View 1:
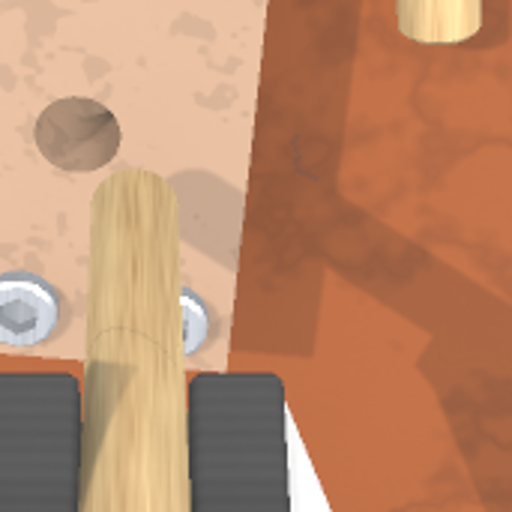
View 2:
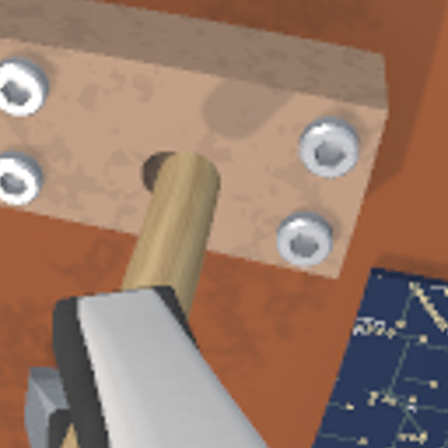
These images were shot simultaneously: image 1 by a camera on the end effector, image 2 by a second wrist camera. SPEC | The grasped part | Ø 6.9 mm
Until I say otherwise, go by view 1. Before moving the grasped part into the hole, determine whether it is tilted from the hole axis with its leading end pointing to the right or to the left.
left

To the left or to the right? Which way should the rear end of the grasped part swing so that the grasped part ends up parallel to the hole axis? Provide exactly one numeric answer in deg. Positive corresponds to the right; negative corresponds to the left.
-3

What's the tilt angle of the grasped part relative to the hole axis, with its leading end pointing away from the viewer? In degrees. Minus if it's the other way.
2

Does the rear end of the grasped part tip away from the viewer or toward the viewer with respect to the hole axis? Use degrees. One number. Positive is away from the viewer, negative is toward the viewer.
-2

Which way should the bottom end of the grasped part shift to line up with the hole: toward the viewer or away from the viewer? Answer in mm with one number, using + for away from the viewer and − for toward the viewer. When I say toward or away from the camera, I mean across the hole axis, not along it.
-2
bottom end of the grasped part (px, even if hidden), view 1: (134,203)
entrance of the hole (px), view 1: (77,135)
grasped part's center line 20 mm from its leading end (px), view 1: (134,341)
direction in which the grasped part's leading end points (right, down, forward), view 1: [0.00, -0.46, 0.89]
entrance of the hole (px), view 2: (171,177)
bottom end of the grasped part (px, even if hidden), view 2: (190,177)
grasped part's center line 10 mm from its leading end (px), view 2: (175,231)
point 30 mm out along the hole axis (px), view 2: (120,364)
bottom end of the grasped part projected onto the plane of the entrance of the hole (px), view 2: (197,144)
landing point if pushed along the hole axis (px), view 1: (138,165)

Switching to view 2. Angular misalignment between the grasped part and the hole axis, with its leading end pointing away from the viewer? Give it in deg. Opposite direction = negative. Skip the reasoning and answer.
3

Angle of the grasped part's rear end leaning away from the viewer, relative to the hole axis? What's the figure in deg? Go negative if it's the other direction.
-3
